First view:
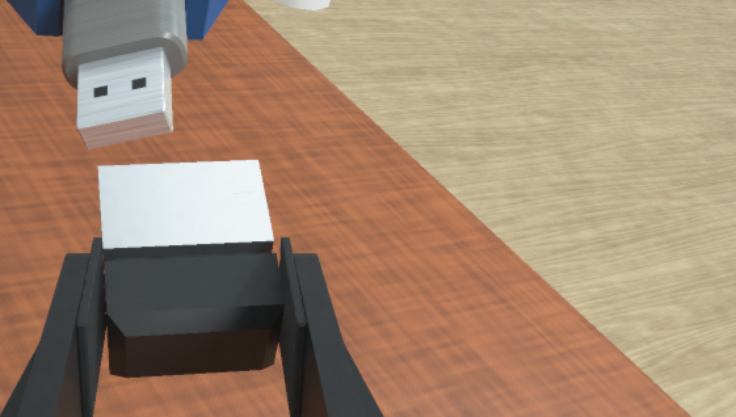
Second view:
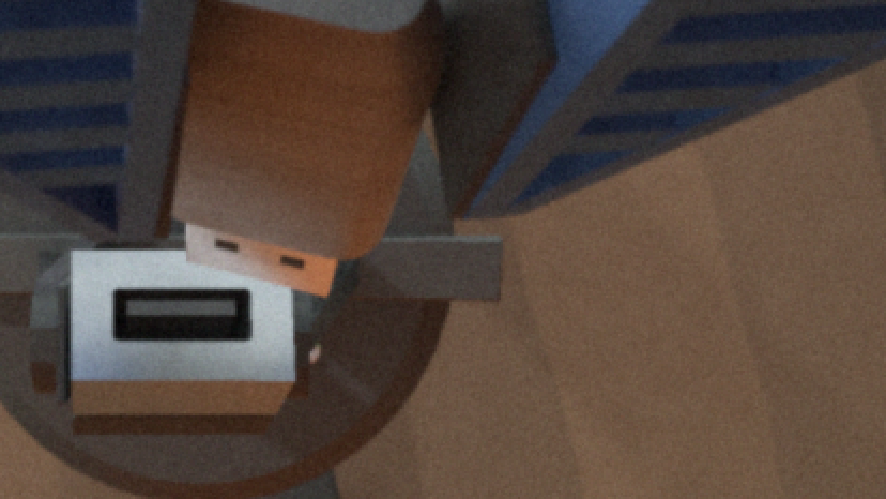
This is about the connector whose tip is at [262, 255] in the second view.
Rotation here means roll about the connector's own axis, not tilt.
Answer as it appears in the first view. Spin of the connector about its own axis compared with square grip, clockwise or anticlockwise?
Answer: Anticlockwise
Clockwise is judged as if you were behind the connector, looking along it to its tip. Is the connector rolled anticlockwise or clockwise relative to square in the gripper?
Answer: Clockwise
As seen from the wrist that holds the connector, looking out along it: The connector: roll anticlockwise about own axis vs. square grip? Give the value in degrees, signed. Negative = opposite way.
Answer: -21
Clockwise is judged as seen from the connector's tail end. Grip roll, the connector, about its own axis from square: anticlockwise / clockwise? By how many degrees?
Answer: Clockwise, 21 deg
